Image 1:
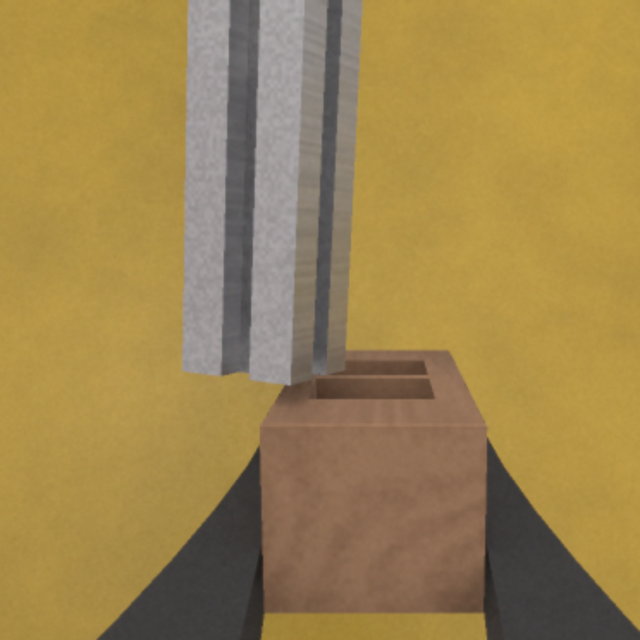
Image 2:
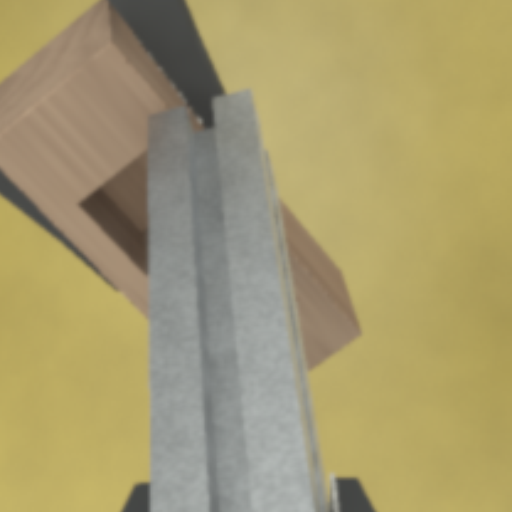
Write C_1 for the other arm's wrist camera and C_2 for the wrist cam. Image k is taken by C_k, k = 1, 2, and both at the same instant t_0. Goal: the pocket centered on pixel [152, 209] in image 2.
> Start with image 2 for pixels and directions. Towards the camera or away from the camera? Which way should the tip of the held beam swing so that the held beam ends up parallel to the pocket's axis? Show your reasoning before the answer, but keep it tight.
If it were straight, the held beam would be seen about 24° from end-on
It's seen about 25° from end-on
Its rear end leans 25 - 24 = 1° away from the camera, so its tip points towards the camera
=> Away
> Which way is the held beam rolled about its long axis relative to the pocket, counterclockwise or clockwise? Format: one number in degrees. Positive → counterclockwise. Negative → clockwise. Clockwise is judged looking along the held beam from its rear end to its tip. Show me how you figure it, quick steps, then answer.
Across its tip, its midline runs from [163, 163] to [263, 136]
Matched to the pocket, that would run from [172, 180] to [254, 119]
So it's rolled about 23° clockwise
=> -23
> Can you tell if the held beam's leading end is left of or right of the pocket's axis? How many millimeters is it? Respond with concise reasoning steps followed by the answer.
Tip at [213, 149], pocket at [152, 209]
Gap along the axis ≈ 3.6 mm
Pushed straight in, it lands at [211, 142]
Its miss has a component of 69.2 px right
Scale that way ≈ 5.11 px/mm
Offset = 69.2 / 5.11 = 13.5 mm
=> Right, 13.5 mm
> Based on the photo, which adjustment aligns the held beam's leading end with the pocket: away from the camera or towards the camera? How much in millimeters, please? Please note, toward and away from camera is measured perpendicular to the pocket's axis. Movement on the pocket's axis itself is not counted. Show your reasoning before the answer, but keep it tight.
Image 2: tip at [213, 149], pocket at [152, 209]
Image 1: tip at [266, 370], pocket at [372, 388]
Let g be the gap along the axis, d the offset away from image 2's camera, and s the offset to the right in image 2
s ≈ 13.5 mm
In image 2 it looks -10.1 mm out along the axis: 0.43 g + 0.9 d - 0.05 s = -10.1
In image 1 it looks 3.0 mm out along the axis: 0.99 g + 0.14 d + 0.09 s = 3.0
Solving: g = 3.5 mm, d = -12.2 mm
=> Away, 12.2 mm
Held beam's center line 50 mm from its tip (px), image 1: [276, 60]
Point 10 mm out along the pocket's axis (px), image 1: [371, 330]
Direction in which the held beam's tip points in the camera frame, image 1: [-0.05, 0.98, 0.19]
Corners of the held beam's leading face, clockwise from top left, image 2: [147, 115], [250, 88], [276, 183], [177, 208]
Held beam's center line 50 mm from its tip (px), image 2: [225, 282]
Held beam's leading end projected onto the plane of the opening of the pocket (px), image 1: [266, 391]
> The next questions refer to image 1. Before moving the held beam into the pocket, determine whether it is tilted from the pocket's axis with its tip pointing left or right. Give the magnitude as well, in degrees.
Left, 3°
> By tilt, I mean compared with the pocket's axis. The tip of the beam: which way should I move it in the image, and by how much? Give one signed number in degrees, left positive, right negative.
-3°
